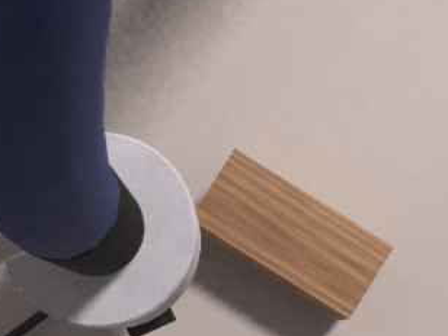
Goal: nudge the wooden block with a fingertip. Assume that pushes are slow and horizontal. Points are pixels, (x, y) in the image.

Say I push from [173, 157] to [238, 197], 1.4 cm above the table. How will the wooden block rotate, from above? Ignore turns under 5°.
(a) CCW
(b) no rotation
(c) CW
b
